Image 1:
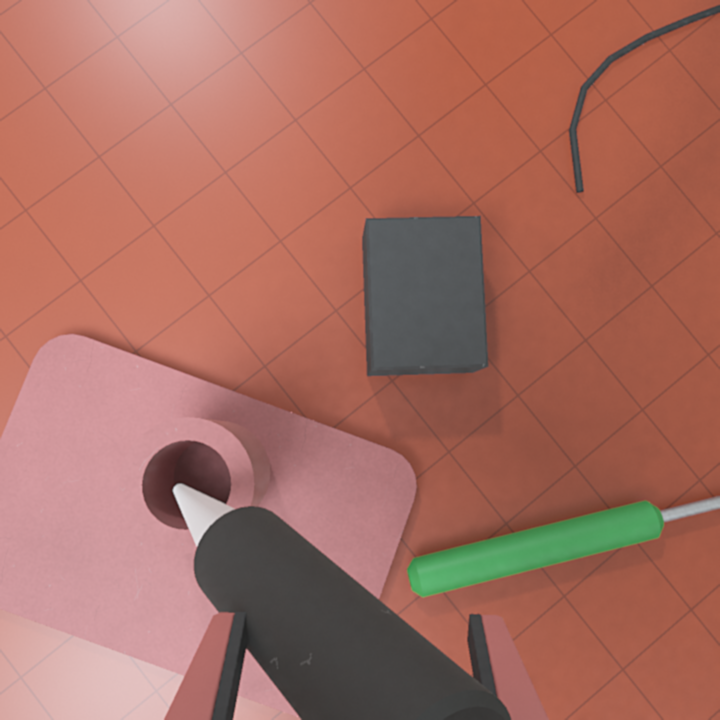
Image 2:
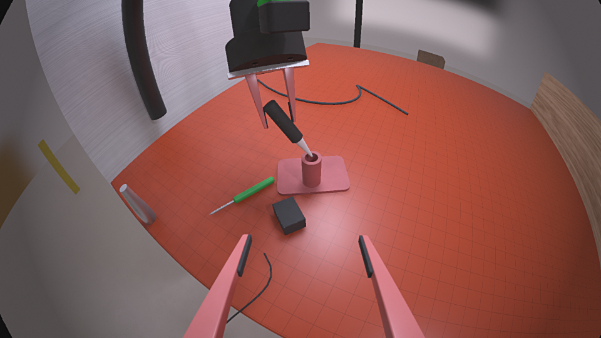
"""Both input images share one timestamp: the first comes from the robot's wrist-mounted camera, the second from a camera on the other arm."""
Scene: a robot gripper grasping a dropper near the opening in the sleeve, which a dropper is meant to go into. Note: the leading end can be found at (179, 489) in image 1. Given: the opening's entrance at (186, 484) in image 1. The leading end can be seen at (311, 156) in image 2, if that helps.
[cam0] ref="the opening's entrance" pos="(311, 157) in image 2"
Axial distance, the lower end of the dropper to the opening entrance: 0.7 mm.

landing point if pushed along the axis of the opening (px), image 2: (311, 156)
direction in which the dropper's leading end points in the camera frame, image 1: [-0.50, -0.17, 0.85]
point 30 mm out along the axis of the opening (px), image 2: (311, 137)

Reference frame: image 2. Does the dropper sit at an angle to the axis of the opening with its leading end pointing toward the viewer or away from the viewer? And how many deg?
toward, 2°
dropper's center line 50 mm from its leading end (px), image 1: (302, 616)
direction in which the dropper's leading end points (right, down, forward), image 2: [0.55, 0.61, 0.58]
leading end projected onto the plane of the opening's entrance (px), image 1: (180, 489)

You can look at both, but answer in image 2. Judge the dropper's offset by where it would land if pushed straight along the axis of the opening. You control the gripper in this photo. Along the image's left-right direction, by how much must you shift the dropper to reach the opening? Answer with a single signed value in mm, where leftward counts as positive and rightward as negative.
+0.7 mm

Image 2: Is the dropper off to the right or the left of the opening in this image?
The right
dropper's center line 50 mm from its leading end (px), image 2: (286, 126)

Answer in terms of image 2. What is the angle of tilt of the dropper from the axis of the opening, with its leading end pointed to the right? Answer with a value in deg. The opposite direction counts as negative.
32
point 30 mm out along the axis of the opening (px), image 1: (148, 498)

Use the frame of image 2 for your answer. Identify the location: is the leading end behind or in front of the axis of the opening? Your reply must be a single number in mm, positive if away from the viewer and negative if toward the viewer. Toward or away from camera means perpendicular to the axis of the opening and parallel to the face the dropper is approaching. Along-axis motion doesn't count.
1.2

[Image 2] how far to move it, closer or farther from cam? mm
closer, 1.2 mm

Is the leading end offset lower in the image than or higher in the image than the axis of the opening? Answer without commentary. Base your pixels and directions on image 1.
lower

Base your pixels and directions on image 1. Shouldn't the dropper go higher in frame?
Yes
